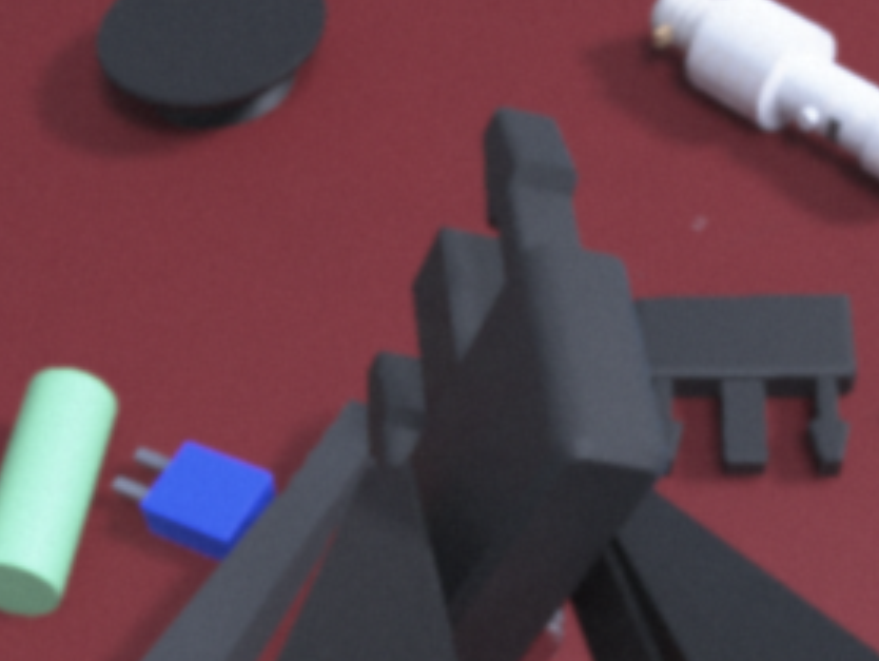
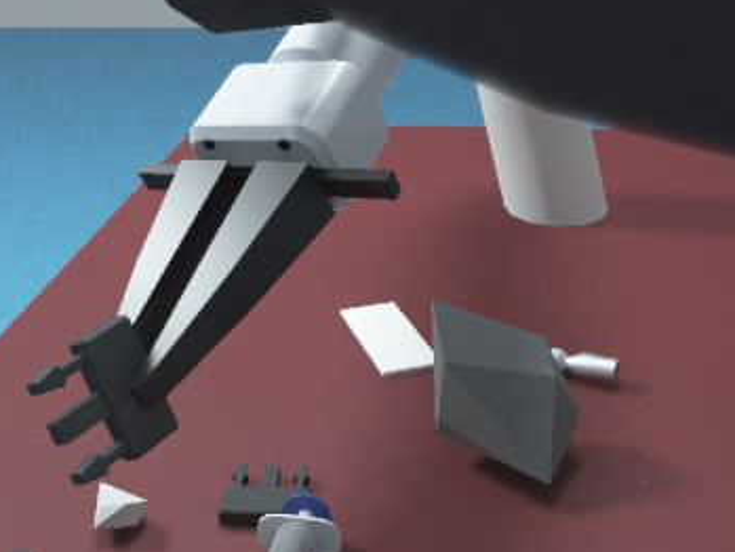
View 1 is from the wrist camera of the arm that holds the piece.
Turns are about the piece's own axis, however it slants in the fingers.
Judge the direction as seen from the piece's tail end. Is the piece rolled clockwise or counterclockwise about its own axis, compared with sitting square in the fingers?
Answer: clockwise
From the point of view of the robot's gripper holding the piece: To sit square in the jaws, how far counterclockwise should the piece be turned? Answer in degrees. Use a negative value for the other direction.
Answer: 17
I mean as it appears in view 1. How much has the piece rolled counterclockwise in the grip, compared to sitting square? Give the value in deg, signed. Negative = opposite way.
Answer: -17
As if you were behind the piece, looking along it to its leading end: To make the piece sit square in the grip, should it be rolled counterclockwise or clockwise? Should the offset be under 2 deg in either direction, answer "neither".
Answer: counterclockwise
